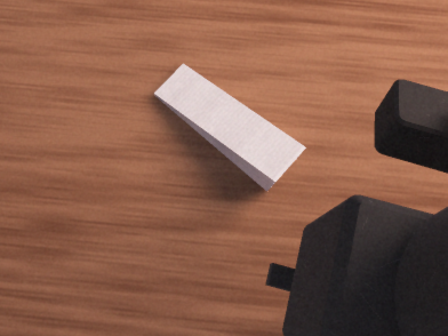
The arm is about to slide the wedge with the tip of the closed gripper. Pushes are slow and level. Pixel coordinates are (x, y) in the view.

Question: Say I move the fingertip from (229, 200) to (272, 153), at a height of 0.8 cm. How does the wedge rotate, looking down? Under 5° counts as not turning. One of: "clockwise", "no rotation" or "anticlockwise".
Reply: anticlockwise
